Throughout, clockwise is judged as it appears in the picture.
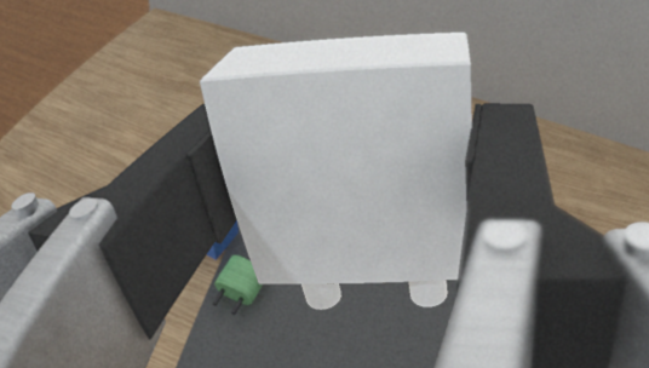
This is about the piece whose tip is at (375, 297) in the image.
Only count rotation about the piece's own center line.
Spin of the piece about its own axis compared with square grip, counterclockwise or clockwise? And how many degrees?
Counterclockwise, 7°
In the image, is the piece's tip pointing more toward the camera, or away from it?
Away
